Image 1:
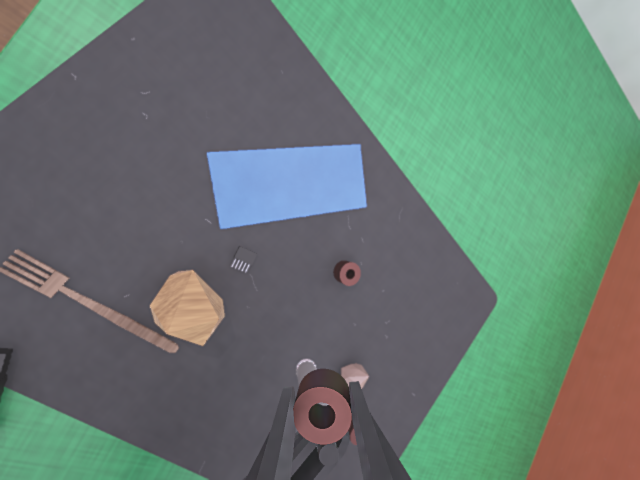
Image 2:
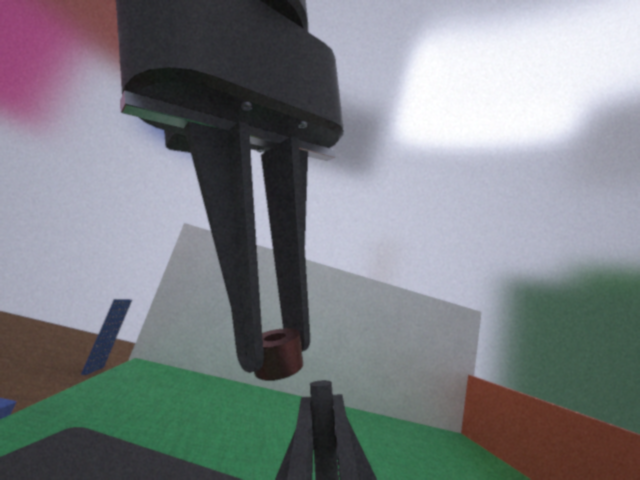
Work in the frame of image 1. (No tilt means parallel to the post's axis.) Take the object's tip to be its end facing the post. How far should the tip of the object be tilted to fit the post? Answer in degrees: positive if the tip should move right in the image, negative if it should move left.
-13.9°

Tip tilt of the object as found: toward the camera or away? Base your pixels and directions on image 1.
As found, the tip is tilted 4.7° toward the camera.

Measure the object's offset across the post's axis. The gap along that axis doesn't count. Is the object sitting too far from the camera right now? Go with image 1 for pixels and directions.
No

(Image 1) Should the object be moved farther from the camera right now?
Yes
